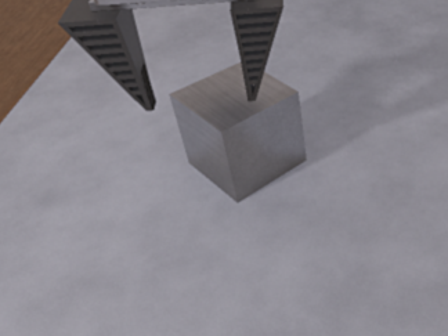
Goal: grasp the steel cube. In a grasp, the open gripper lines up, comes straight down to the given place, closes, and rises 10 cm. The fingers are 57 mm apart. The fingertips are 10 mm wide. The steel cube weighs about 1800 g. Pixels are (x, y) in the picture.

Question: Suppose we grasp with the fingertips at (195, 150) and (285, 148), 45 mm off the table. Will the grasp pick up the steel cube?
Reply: No
